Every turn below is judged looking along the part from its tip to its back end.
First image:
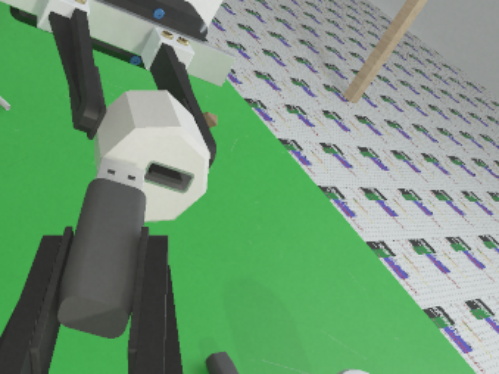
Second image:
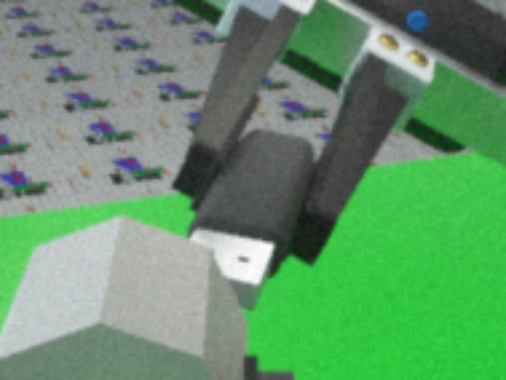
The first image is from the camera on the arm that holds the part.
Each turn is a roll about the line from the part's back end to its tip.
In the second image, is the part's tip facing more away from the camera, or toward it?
Toward
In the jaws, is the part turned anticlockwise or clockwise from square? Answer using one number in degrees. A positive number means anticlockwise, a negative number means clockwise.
19
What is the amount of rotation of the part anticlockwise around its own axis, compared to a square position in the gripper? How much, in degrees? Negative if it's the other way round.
19
